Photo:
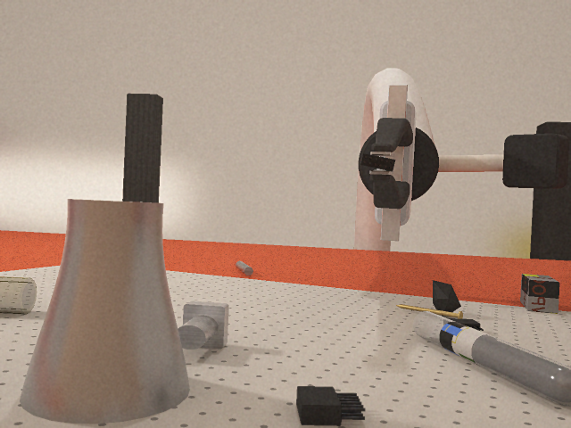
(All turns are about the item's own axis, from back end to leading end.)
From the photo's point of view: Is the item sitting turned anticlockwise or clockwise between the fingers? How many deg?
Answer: 10° clockwise
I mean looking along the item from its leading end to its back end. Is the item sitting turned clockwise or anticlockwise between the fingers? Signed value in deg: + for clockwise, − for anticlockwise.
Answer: 10
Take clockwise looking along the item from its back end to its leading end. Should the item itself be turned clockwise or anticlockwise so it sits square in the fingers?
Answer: clockwise
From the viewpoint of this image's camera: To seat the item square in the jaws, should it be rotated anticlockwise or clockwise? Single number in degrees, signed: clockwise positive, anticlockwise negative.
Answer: -10
